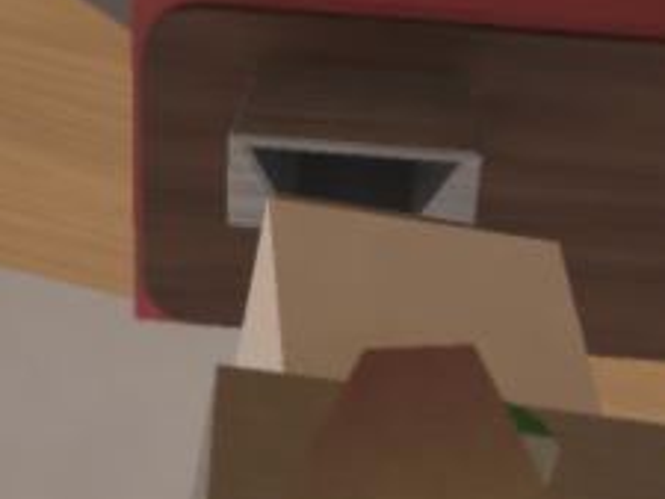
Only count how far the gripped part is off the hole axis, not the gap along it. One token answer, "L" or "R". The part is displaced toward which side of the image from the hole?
R
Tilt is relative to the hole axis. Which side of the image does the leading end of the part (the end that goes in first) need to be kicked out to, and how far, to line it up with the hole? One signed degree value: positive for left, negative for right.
-6°
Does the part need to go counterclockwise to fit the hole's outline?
Yes
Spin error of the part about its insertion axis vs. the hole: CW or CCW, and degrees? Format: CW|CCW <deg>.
CW 8
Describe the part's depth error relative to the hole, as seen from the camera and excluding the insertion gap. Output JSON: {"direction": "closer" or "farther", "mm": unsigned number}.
{"direction": "closer", "mm": 5.2}
